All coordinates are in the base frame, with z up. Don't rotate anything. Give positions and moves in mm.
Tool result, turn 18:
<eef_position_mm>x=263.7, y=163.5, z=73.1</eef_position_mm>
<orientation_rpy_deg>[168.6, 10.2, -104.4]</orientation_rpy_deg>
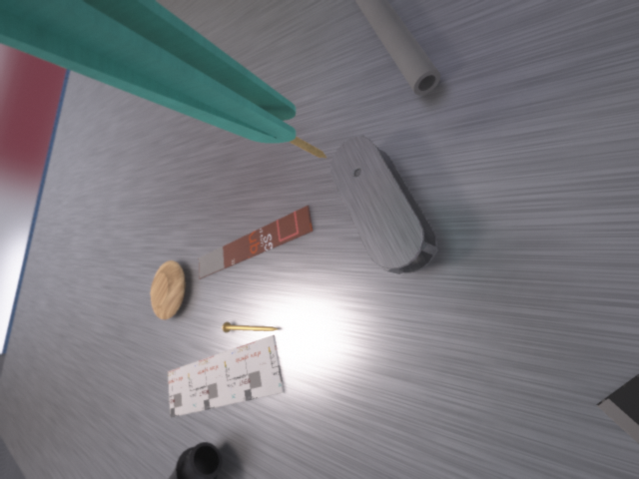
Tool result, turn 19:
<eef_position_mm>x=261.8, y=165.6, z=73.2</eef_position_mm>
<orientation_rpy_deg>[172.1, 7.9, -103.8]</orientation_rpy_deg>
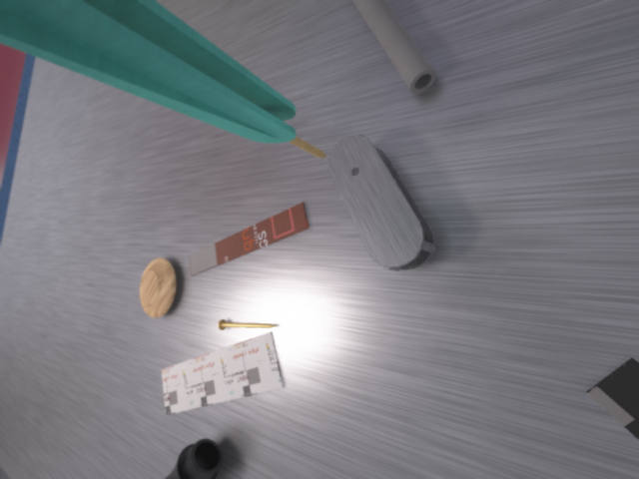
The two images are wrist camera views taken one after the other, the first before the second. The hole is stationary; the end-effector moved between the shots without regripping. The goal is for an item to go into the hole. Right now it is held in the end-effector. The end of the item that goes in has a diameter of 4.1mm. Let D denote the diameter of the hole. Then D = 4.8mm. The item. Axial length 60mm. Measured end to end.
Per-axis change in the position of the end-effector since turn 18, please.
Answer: x=-1.9, y=2.1, z=0.1
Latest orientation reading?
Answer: [172.1, 7.9, -103.8]
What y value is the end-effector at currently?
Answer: 165.6
